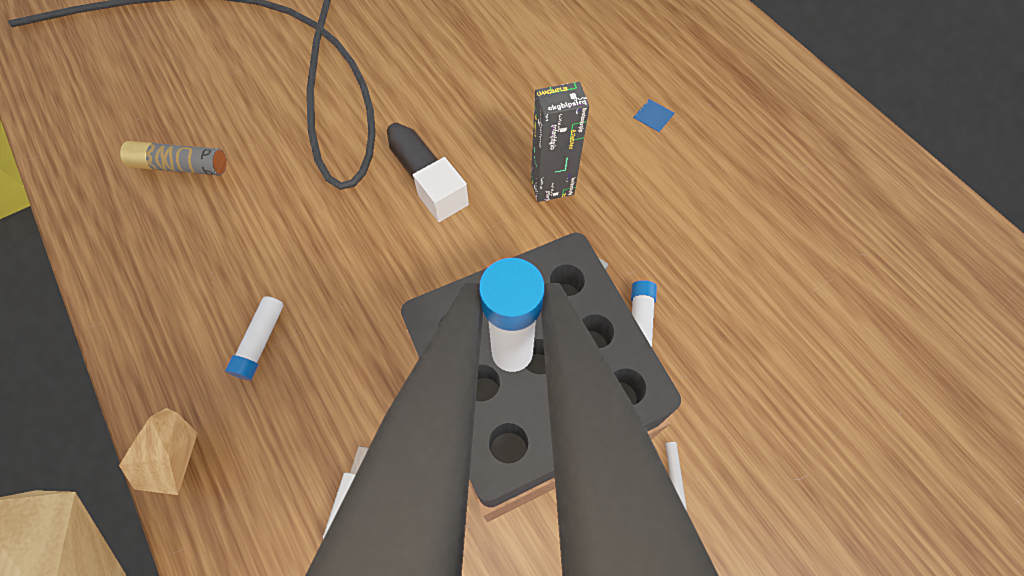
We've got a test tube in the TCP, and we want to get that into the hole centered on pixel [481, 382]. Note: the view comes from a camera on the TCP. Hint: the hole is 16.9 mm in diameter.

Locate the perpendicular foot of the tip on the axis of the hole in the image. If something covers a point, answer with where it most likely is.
(469, 318)

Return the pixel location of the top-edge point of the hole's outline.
(481, 364)

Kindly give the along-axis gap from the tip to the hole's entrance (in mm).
75.9

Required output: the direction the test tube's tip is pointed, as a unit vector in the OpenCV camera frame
[0.00, 0.42, 0.91]

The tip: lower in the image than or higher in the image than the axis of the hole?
lower

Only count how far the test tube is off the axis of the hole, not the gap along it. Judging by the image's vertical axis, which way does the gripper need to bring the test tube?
Up

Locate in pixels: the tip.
(512, 352)

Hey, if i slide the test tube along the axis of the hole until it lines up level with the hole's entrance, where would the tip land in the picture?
(512, 408)

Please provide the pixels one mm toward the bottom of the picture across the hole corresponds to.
2.2
